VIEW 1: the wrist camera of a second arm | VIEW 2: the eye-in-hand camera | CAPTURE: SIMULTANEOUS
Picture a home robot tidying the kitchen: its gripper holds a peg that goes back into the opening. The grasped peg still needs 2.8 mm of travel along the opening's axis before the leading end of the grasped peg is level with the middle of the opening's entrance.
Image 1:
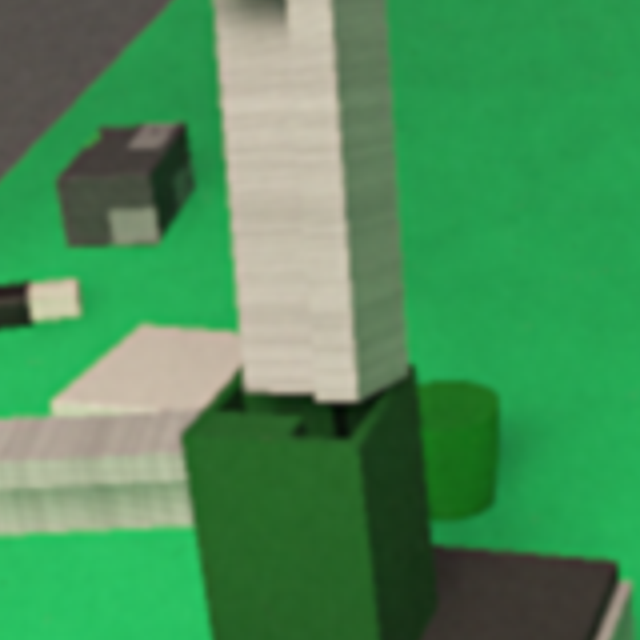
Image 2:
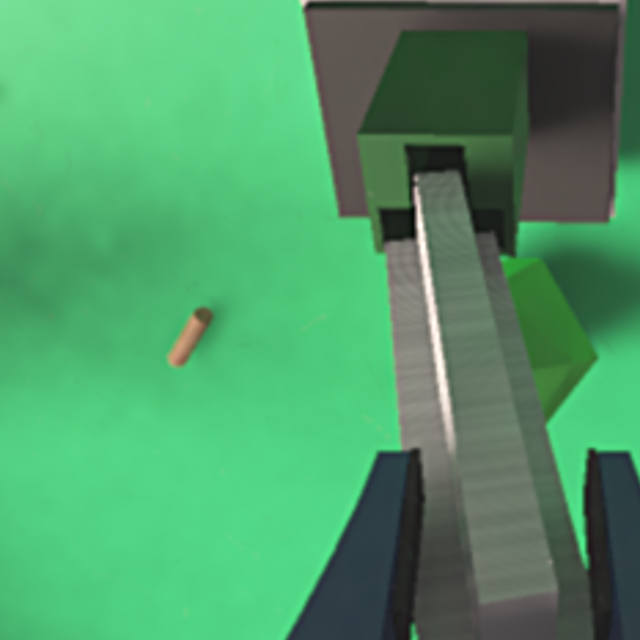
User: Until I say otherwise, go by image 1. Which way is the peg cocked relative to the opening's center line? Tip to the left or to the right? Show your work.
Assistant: Tip at (319, 386)
50 mm back along its center line: (298, 96)
If it were straight, that would be at (286, 109)
The difference has a component of 14.0 px to the right
At about 6.02 px/mm, that's 14.0 / 6.02 = 2.3 mm
Its tail end leans asin(2.3 / 50) = 3° that way, so its tip points to the left
Answer: left
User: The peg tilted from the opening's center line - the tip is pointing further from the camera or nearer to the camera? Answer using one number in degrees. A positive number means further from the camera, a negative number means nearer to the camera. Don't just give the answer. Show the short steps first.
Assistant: If it were straight, the peg would be seen about 65° from end-on
It's seen about 80° from end-on
Its tail end leans 80 - 65 = 15° further from the camera, so its tip points nearer to the camera
Answer: -15
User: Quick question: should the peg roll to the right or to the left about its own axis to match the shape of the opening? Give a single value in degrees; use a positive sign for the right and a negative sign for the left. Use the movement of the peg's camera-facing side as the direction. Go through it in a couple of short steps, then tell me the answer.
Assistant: Across its tip, its midline runs from (256, 385) to (383, 386)
Matched to the opening, that would run from (255, 386) to (384, 386)
So it's rolled about 2° to the left
Answer: 2
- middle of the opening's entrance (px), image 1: (300, 399)
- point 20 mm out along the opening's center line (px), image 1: (287, 294)
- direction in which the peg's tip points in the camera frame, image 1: [0.07, 0.98, 0.21]
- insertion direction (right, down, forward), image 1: [0.10, 0.89, 0.45]
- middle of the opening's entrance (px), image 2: (439, 198)
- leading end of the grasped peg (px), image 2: (438, 220)
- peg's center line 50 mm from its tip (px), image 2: (468, 385)
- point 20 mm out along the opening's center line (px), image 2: (425, 257)
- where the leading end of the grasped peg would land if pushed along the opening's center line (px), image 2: (440, 212)
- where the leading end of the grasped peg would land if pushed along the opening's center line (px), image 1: (321, 400)
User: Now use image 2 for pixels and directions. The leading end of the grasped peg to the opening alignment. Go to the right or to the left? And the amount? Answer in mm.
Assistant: left, 0.9 mm
